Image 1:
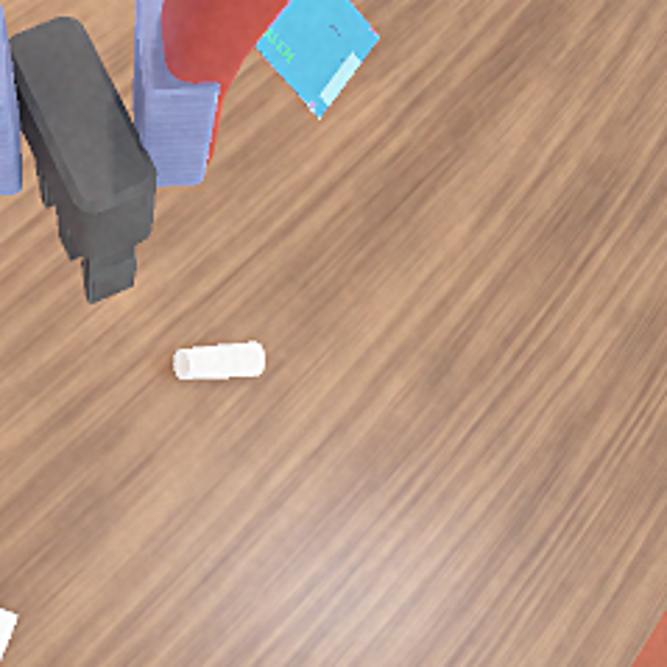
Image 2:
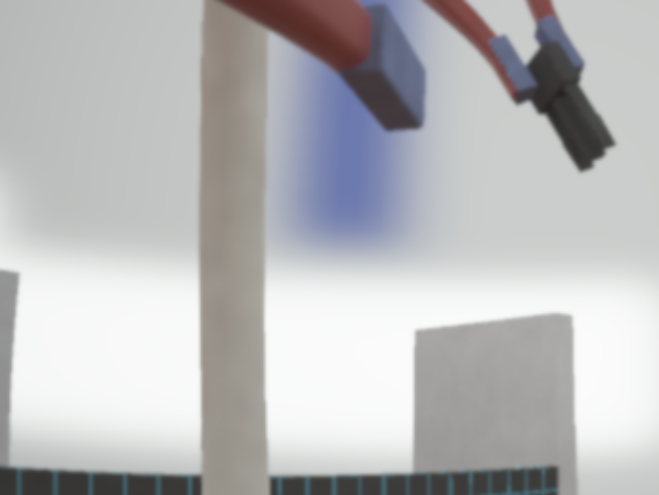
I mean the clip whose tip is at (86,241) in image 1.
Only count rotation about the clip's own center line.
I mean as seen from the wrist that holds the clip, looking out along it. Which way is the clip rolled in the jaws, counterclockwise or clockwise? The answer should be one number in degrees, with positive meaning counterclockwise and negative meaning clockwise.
21
